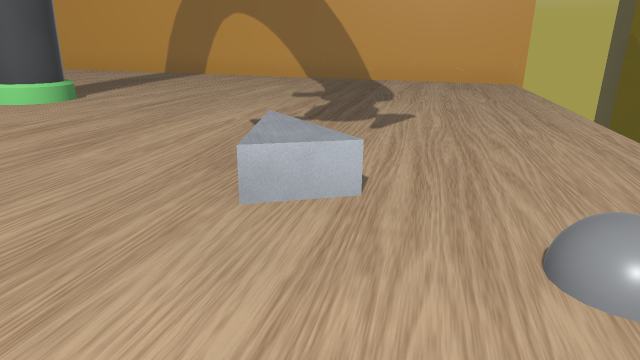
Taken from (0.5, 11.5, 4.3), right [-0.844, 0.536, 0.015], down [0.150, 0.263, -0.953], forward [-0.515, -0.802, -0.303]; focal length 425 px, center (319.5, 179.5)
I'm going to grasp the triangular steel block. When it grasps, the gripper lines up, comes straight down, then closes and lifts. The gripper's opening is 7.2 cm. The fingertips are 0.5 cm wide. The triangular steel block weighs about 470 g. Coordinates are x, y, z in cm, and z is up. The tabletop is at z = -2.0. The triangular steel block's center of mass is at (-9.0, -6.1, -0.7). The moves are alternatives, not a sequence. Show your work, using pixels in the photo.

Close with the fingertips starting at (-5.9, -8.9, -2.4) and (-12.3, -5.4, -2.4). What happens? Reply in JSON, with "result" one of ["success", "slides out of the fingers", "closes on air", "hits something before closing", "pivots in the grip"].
Open fingertips: (210, 180) and (350, 179)
Their height above the table: -0.4 cm
Way in: a finger hits the table at (350, 171).
Answer: {"result": "hits something before closing"}

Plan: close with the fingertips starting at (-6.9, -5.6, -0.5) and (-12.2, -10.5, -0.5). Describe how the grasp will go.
Open fingertips: (251, 156) and (301, 128)
Their height above the table: 1.5 cm
Way in: a finger hits the triangular steel block at (246, 135).
Answer: A finger hits the triangular steel block on the way in.

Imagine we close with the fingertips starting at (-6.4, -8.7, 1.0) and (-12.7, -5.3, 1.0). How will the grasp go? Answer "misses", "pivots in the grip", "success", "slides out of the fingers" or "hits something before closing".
Open fingertips: (216, 113) and (362, 114)
Their height above the table: 3.0 cm
Way in: clear.
Between the pads: nothing. They close 0.5 cm short of it.
Answer: misses

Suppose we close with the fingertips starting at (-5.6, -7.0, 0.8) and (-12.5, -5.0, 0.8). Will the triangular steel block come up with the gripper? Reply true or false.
Open fingertips: (212, 124) and (362, 119)
Their height above the table: 2.8 cm
Way in: clear.
Between the pads: nothing. They close 0.3 cm short of it.
Answer: false

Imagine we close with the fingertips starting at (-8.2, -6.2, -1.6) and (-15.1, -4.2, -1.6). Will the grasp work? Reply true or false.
Open fingertips: (273, 172) and (408, 163)
Their height above the table: 0.4 cm
Way in: a finger hits the triangular steel block at (271, 128).
Answer: false
